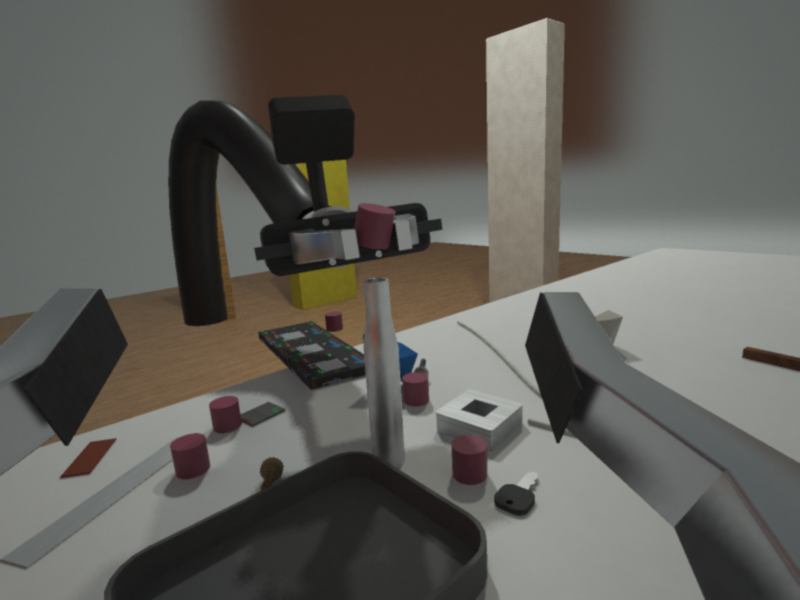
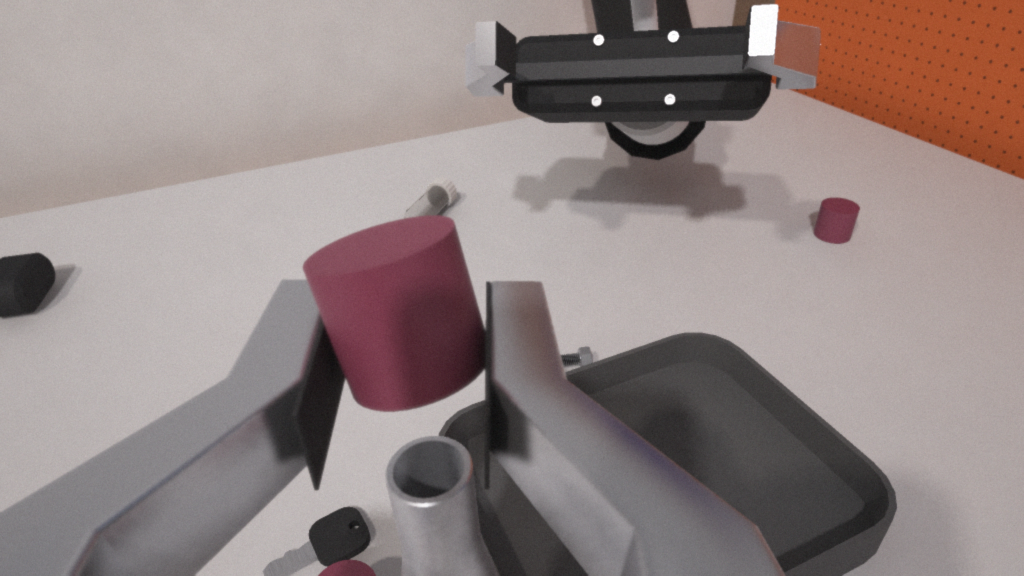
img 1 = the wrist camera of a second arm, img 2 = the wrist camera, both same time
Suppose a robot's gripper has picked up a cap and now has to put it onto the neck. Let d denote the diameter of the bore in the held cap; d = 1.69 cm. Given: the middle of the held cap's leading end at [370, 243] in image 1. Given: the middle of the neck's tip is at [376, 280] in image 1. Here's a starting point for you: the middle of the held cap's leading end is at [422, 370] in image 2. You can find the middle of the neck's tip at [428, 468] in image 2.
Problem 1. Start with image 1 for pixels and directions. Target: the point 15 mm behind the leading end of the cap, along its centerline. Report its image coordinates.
[375, 218]
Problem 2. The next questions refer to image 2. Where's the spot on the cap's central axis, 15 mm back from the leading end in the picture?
[392, 282]
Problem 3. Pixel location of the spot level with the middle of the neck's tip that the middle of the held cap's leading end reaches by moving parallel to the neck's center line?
[438, 467]
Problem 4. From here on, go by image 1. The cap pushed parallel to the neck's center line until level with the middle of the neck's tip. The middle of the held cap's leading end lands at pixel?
[373, 280]
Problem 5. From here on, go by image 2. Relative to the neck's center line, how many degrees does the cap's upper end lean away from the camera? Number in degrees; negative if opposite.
15
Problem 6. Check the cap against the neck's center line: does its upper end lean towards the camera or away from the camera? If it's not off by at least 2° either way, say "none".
away
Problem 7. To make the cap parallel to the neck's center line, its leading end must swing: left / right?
left
